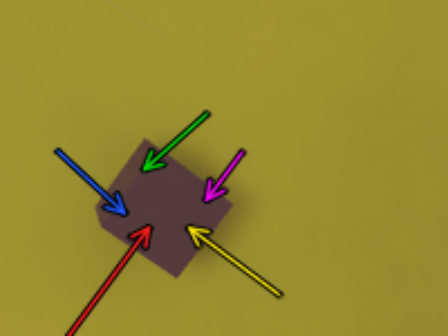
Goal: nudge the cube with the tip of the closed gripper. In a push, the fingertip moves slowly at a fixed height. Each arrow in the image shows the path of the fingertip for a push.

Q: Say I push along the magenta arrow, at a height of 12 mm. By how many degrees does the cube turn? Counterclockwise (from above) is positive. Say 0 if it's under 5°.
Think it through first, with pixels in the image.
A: The push goes from (242, 152) to (206, 199).
In the image, it goes mostly down.
The center of mass is at (160, 205).
The push's line passes right of the center of mass.
Pushing down, right of the center of mass, turns it clockwise.
Answer: -20
